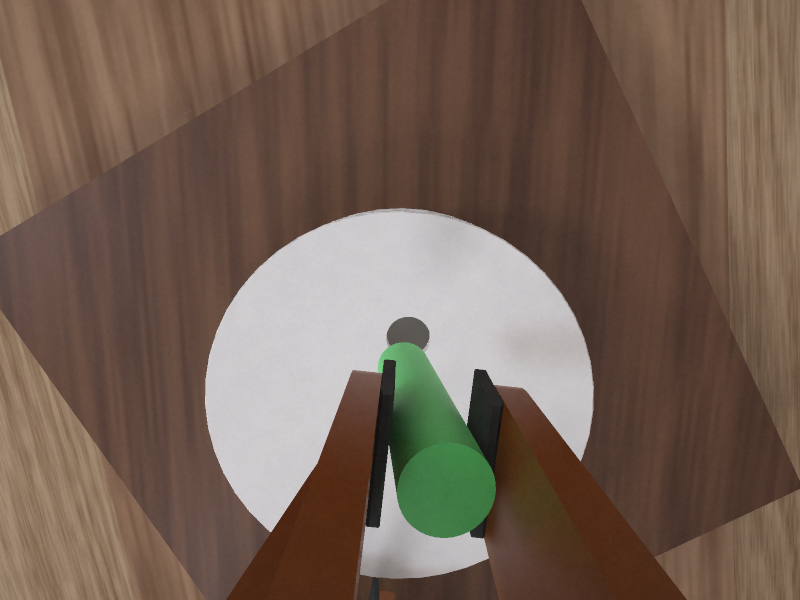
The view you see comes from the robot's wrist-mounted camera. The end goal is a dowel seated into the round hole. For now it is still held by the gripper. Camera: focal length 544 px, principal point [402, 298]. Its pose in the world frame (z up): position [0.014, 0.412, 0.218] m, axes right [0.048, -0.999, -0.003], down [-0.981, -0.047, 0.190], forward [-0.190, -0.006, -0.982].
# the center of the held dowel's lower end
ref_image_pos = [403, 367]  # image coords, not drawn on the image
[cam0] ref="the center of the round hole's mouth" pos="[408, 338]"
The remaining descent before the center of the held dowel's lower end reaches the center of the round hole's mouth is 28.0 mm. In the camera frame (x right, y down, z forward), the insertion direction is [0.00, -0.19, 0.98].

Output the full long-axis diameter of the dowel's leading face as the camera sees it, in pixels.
52 px
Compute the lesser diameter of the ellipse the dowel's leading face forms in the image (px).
50 px
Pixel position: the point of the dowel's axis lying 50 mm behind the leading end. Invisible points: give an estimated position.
[429, 440]
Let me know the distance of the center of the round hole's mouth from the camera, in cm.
16.7 cm
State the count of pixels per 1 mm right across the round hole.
3.3
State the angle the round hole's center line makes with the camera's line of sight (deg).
15.1 degrees
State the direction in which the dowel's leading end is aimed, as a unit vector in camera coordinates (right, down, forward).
[-0.08, -0.11, 0.99]
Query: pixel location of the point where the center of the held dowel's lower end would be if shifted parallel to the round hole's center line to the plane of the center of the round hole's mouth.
[403, 338]
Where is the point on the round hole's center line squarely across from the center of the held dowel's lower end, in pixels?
[409, 367]
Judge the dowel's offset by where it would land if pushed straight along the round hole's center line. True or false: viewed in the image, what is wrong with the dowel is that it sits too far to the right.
False
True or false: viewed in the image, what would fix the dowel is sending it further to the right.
True
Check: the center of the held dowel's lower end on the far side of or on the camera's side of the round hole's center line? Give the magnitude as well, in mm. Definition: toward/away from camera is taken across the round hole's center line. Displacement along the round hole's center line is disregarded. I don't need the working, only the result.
Far side, 0.2 mm
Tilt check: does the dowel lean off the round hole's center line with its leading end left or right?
Left
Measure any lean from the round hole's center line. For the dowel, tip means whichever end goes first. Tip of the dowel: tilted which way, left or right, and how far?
5.0° to the left
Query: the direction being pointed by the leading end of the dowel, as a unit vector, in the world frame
[-0.08, 0.08, -0.99]
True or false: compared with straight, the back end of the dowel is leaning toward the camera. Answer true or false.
true
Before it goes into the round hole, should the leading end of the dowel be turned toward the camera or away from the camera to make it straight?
toward
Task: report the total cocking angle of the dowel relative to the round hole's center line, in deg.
6.6 degrees
